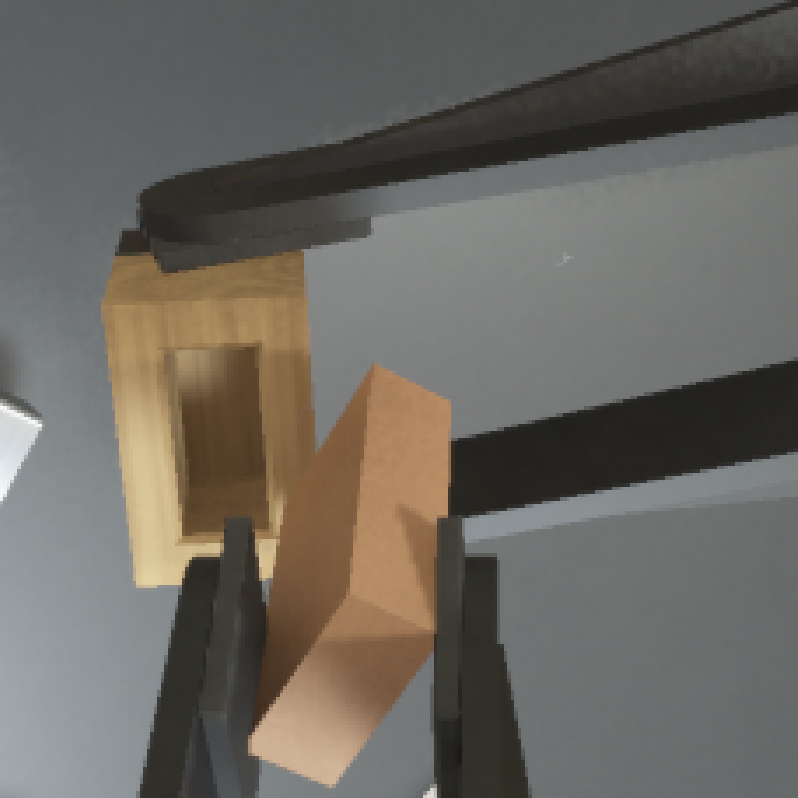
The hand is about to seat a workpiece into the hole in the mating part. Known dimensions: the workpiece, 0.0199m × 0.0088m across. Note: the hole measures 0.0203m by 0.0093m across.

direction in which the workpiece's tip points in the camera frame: [0.02, -0.60, 0.80]

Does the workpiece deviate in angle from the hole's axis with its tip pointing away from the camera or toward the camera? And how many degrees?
10 degrees toward

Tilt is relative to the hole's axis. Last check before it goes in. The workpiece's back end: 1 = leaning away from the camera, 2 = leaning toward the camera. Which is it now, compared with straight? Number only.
1
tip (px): (365, 455)

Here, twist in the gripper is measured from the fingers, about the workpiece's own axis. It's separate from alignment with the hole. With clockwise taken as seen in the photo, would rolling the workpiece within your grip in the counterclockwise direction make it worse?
No
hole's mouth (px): (218, 446)

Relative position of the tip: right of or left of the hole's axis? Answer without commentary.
right

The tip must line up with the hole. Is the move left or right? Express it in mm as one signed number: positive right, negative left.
-14.9
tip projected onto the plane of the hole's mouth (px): (364, 447)
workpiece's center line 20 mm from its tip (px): (353, 574)

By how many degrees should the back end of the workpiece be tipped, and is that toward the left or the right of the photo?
7°, toward the right.
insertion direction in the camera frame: [-0.10, -0.46, 0.88]

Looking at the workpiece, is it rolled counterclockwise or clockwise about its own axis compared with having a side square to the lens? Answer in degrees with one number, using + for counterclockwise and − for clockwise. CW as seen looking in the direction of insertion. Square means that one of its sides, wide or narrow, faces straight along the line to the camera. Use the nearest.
-23

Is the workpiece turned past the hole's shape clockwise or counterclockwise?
clockwise
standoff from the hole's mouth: 2.2 mm
